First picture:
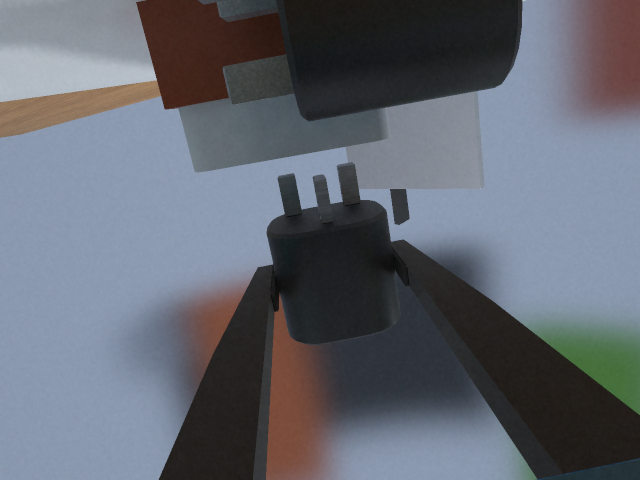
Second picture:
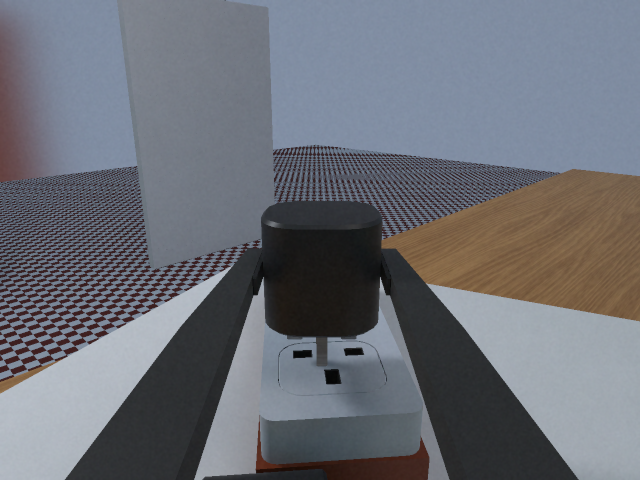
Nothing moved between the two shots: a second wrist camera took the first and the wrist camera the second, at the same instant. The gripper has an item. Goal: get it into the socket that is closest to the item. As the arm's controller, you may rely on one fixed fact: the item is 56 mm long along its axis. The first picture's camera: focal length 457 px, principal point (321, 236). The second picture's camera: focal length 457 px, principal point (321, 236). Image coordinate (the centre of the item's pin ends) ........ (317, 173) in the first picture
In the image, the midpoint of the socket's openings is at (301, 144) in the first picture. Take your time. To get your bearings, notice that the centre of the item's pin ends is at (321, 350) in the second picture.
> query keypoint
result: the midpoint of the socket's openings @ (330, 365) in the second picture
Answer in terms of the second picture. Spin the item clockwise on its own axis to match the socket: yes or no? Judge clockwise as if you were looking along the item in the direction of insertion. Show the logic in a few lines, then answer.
Across its tip, its midline runs from (285, 350) to (357, 350)
Matched to the socket, that would run from (285, 351) to (357, 348)
So it's rolled about 5° clockwise
Answer: no

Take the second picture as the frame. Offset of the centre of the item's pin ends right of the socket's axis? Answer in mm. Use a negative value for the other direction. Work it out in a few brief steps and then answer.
Tip at (321, 350), socket at (330, 365)
Gap along the axis ≈ 10.1 mm
Pushed straight in, it lands at (321, 372)
Its miss has a component of 8.8 px left
Scale that way ≈ 2.48 px/mm
Offset = 8.8 / 2.48 = 3.5 mm
Answer: -3.5

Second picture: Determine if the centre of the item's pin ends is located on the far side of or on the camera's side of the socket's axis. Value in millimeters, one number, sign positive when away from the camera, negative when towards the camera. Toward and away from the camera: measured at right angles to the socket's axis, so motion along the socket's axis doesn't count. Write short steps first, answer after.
The second picture: tip at (321, 350), socket at (330, 365)
The first picture: tip at (317, 173), socket at (301, 144)
Let g be the gap along the axis, d the offset away from the second picture's camera, and s the offset to the right in the second picture
s ≈ -3.5 mm
In the second picture it looks 5.8 mm out along the axis: 0.83 g + 0.56 d + 0.01 s = 5.8
In the first picture it looks 10.5 mm out along the axis: 1.0 g - 0.09 d = 10.5
Solving: g = 10.1 mm, d = -4.5 mm
Answer: -4.5
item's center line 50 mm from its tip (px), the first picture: (340, 304)
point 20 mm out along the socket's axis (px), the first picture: (311, 200)
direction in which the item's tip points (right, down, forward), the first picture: [-0.17, -0.94, -0.29]
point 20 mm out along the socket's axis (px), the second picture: (330, 321)
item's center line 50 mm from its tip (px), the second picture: (321, 227)
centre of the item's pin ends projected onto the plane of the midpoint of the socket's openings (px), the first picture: (312, 143)
